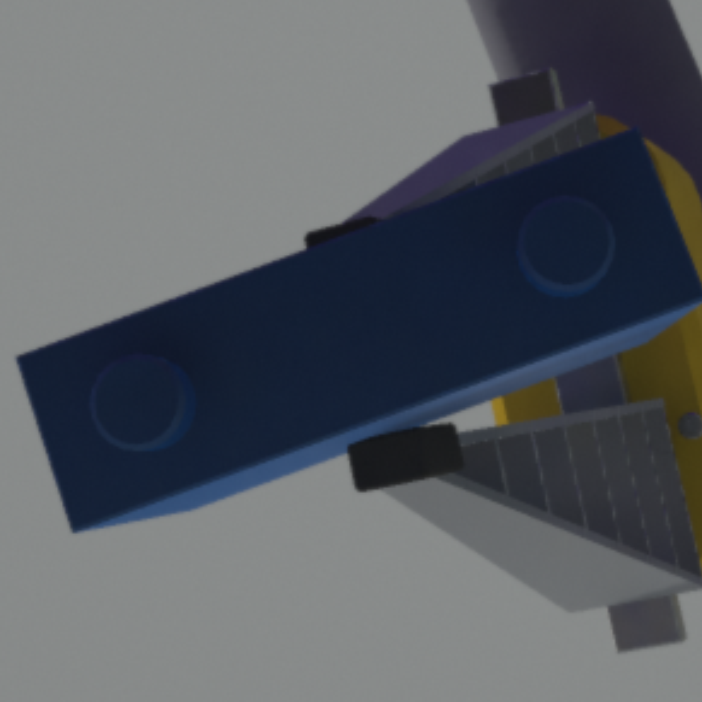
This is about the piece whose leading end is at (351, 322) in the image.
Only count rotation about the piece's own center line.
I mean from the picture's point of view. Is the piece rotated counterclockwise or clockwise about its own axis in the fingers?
Counterclockwise
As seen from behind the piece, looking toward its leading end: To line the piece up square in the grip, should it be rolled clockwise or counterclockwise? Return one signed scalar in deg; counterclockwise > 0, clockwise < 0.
8
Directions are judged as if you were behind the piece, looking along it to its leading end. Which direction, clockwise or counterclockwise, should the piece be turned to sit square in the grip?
Counterclockwise
